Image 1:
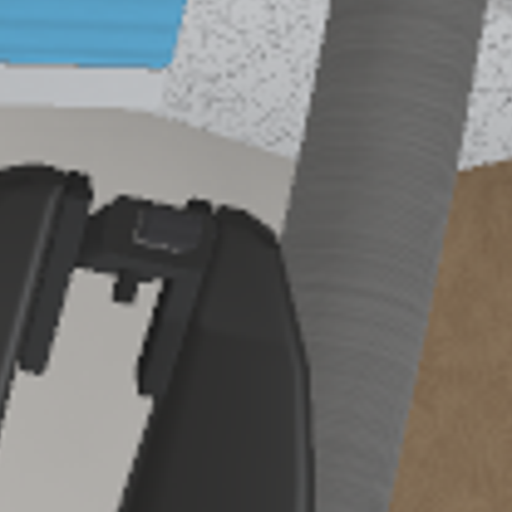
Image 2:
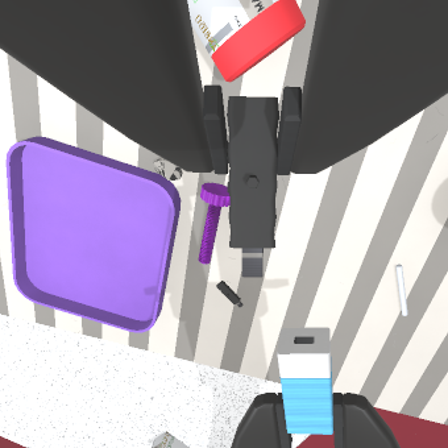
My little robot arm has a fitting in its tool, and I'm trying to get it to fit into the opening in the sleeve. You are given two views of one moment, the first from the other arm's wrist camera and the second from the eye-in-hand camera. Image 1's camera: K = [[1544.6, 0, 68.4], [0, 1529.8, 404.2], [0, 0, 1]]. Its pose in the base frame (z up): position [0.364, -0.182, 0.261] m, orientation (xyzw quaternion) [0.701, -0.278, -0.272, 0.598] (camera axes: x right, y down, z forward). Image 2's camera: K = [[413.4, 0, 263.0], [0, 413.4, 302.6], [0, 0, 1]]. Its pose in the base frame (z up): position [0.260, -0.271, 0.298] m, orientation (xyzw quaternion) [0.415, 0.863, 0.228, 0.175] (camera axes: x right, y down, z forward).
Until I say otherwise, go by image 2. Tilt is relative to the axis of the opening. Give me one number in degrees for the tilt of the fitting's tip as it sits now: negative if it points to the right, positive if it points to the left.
+7.8°
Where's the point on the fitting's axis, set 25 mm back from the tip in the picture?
(253, 120)
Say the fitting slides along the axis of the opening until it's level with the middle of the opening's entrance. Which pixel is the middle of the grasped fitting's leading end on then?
(264, 360)
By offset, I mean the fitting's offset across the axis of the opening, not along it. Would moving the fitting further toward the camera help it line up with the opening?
No
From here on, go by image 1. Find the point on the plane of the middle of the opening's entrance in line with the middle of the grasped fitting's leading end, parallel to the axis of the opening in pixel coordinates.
(202, 145)
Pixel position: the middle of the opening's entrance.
(69, 27)
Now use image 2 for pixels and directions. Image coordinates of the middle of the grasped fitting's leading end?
(252, 275)
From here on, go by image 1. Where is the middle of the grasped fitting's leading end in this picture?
(174, 227)
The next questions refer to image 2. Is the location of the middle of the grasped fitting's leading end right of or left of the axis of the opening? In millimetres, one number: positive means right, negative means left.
-8
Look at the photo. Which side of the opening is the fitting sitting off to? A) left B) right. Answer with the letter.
A
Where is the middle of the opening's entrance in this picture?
(304, 340)
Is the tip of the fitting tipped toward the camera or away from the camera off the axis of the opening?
toward
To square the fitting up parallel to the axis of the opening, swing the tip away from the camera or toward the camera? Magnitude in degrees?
away, 7.9°
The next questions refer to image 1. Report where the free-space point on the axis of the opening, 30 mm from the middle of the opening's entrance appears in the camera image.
(65, 172)
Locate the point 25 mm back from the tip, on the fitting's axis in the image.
(118, 250)
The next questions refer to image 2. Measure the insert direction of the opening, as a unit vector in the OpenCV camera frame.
[0.12, 0.85, 0.51]
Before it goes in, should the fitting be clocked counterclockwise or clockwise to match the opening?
clockwise
